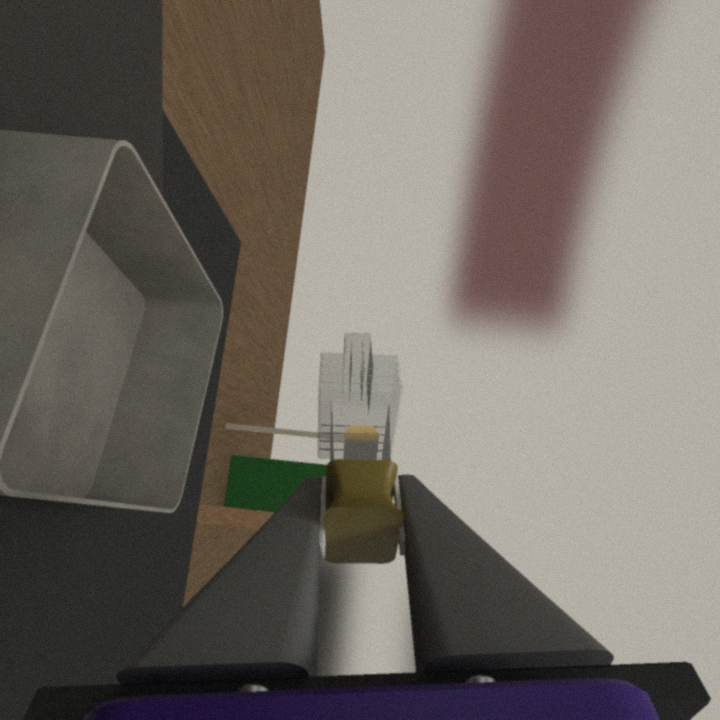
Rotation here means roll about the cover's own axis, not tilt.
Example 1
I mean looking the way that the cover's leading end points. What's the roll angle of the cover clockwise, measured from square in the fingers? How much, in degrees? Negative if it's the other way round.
5

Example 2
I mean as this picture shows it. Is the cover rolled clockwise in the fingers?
Yes

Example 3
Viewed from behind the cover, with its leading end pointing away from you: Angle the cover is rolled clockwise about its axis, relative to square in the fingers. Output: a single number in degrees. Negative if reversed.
5
